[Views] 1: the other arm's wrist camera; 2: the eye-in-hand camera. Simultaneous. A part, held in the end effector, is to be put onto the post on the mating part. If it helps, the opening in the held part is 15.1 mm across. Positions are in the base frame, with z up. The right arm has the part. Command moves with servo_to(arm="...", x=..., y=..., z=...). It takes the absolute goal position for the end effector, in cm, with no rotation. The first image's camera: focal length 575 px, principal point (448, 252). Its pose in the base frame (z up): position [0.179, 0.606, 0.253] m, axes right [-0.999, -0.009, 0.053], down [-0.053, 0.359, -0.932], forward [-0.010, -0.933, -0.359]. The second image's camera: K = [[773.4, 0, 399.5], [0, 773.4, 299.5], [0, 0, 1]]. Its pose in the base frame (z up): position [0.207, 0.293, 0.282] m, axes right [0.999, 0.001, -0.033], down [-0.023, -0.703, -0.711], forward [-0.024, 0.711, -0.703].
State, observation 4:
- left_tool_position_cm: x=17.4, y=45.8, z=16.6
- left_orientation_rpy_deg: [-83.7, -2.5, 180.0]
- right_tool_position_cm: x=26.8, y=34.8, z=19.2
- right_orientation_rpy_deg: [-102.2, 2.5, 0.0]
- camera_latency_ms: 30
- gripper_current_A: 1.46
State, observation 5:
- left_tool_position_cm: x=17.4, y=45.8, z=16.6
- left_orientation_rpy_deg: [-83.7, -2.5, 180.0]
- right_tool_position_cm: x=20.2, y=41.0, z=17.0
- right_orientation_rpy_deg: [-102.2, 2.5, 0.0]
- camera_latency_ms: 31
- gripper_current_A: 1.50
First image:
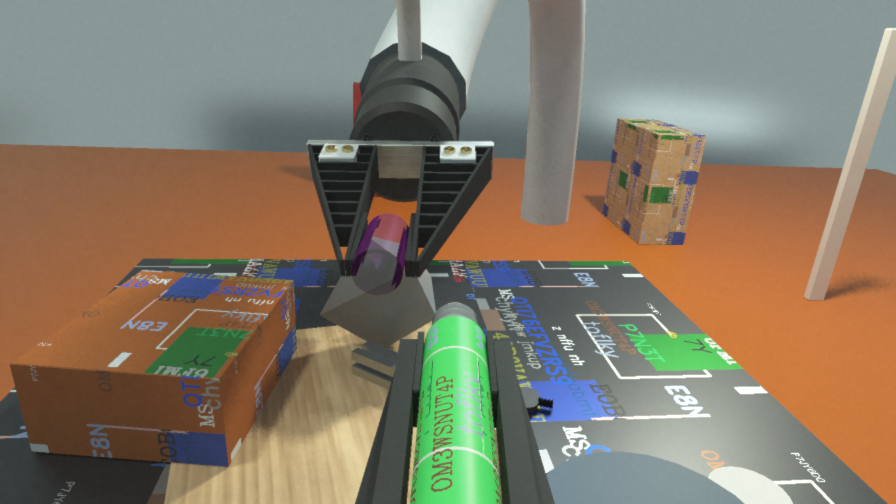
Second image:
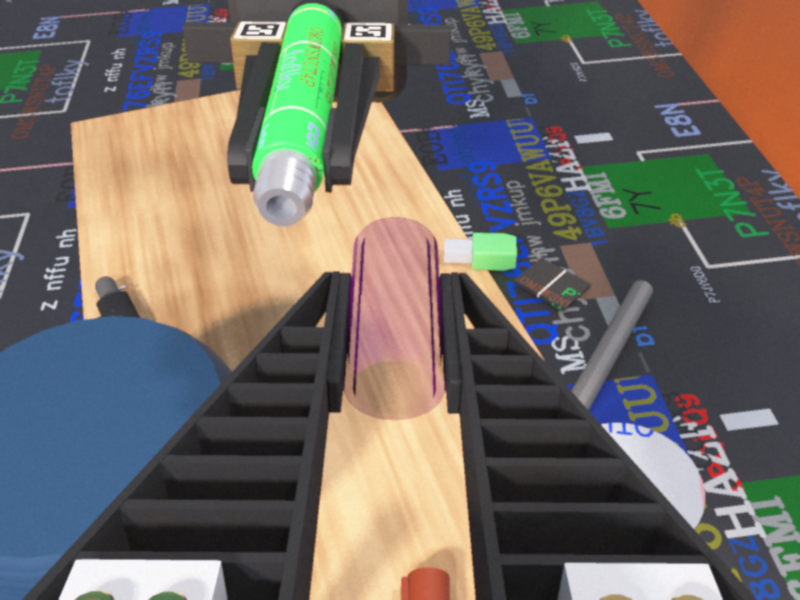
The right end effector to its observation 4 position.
servo_to(arm="right", x=26.8, y=34.8, z=19.2)
